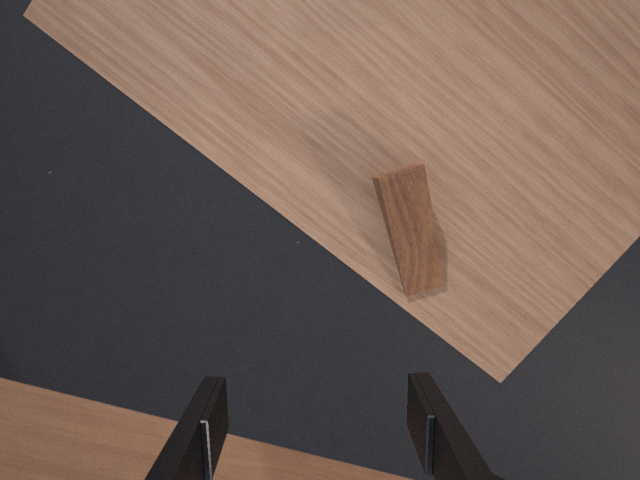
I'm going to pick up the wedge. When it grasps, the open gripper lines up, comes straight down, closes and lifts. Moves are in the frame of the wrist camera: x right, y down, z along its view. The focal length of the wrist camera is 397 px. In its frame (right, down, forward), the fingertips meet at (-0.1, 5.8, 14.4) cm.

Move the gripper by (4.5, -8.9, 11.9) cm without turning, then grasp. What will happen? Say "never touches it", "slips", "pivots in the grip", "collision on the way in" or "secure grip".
secure grip

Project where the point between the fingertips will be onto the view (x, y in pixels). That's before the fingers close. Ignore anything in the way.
(386, 193)

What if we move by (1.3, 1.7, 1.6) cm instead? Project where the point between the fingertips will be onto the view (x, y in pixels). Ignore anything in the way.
(349, 425)

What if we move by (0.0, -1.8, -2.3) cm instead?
(317, 372)

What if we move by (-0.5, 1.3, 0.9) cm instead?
(304, 424)

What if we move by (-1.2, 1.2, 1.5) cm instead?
(288, 415)

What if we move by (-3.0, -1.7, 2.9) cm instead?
(248, 334)

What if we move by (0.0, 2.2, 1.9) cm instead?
(317, 435)

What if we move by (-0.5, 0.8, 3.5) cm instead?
(306, 386)

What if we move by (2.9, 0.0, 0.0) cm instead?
(396, 400)
